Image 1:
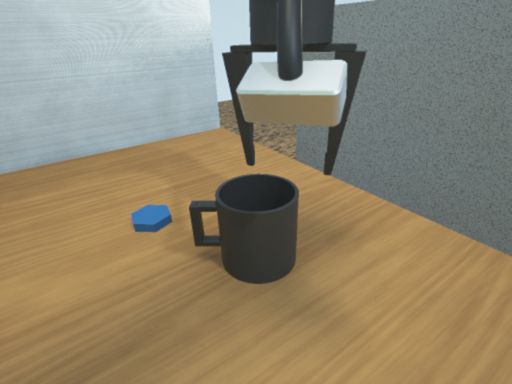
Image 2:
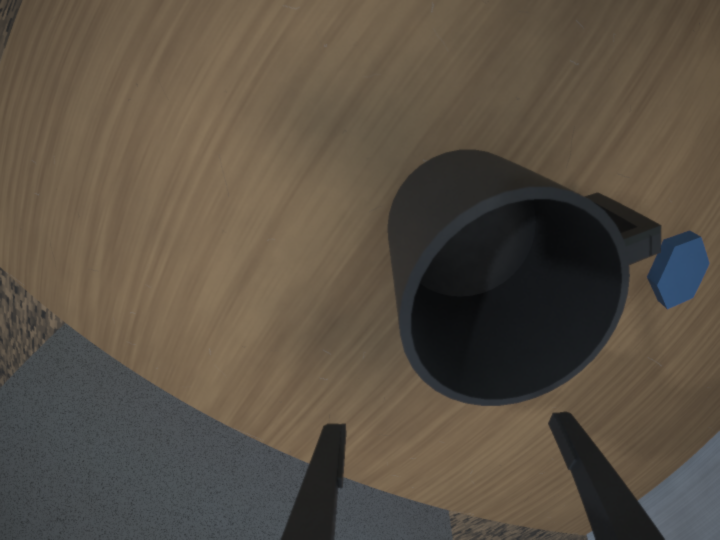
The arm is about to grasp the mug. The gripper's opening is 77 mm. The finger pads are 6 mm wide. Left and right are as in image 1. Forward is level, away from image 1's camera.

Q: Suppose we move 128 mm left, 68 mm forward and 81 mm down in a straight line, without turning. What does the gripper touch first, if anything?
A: Nothing
